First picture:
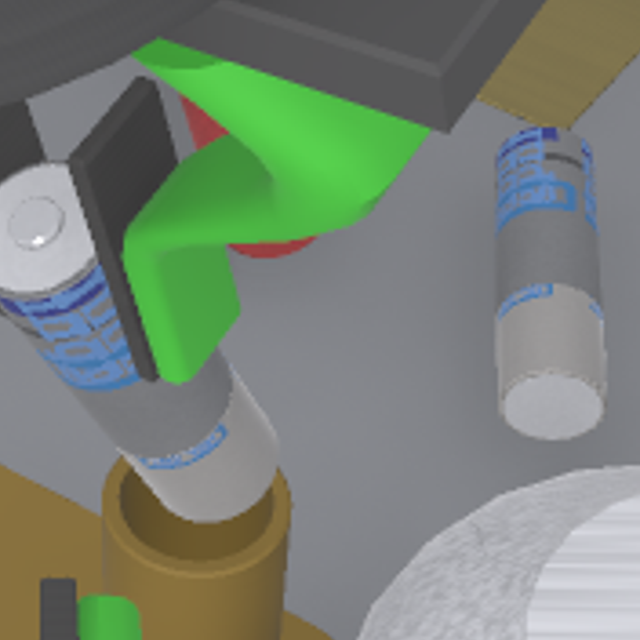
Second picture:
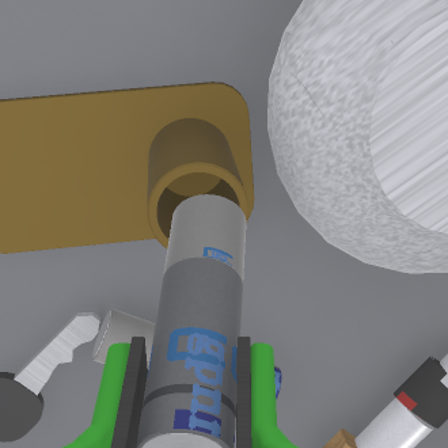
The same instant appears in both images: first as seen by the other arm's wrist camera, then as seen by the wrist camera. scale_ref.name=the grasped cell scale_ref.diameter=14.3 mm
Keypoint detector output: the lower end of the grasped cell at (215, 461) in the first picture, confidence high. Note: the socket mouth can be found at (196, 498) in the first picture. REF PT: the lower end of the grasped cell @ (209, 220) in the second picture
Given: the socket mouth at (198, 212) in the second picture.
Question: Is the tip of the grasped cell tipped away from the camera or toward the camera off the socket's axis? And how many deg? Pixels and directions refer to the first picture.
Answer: away, 15°
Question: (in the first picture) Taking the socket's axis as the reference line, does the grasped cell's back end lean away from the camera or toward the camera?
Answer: toward
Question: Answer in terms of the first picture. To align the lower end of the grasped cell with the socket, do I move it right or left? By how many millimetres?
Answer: left, 1.9 mm
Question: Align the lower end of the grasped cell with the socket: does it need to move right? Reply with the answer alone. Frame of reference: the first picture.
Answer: no
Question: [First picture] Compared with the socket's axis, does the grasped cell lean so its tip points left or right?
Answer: right
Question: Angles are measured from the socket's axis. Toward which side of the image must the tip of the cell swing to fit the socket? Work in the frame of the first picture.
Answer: Left
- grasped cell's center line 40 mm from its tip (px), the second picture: (190, 398)
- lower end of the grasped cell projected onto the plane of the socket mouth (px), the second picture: (207, 208)
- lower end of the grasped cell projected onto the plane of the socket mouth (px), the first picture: (213, 502)
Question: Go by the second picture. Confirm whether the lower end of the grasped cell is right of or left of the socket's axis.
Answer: right
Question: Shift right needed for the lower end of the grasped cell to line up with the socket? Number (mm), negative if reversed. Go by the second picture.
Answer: -1.8
